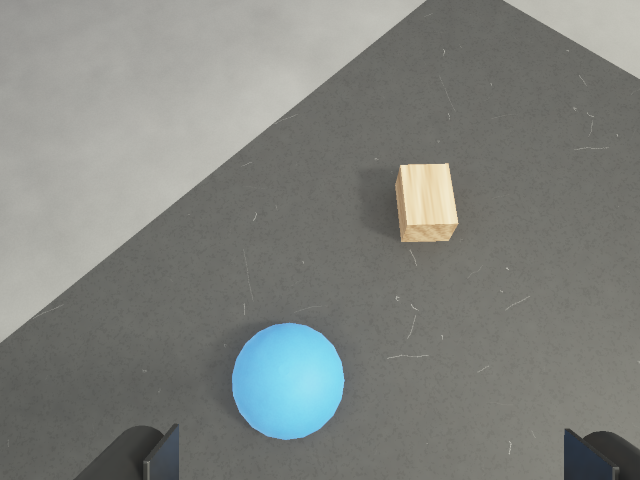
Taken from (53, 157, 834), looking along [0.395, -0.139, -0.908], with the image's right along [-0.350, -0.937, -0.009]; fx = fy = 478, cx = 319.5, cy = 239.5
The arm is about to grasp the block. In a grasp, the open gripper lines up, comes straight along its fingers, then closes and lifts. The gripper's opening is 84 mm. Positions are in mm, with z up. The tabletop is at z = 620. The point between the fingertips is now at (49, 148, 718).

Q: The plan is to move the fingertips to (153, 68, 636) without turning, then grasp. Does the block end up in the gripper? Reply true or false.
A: true
